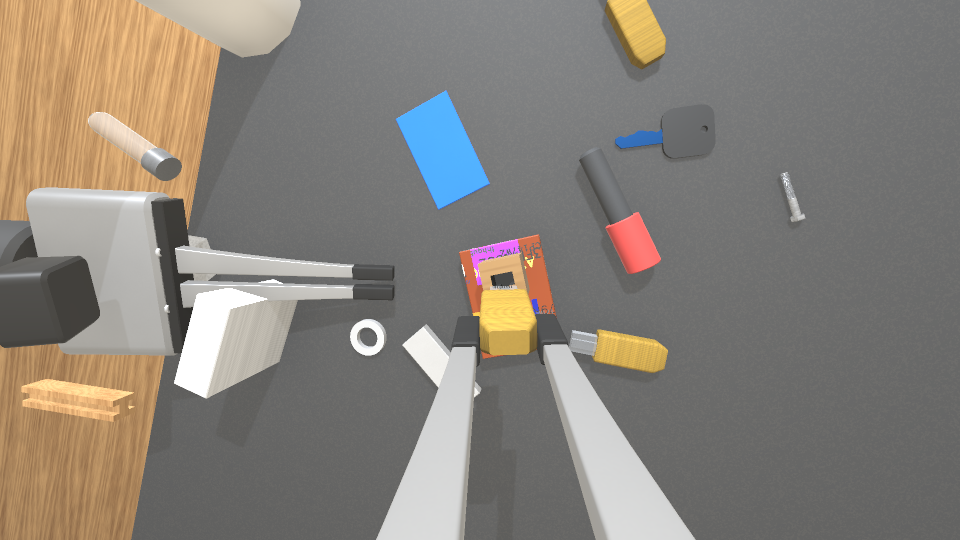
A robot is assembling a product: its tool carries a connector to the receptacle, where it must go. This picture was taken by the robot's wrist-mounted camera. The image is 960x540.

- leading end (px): [503, 293]
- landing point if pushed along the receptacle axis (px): [511, 280]
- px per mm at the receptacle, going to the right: 1.8
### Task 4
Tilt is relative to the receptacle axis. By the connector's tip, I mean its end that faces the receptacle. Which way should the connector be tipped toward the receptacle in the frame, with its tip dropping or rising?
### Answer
dropping
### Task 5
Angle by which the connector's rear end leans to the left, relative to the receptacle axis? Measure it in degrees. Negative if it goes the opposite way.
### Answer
-8
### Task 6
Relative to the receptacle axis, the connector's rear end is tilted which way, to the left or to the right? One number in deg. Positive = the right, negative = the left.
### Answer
8
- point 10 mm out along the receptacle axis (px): [500, 282]
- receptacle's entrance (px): [502, 280]
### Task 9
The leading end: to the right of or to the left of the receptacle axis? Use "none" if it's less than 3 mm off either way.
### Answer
right
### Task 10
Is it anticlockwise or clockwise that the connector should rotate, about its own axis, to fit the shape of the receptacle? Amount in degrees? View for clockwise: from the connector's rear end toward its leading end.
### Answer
11° anticlockwise
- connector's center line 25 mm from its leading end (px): [505, 311]
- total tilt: 10°
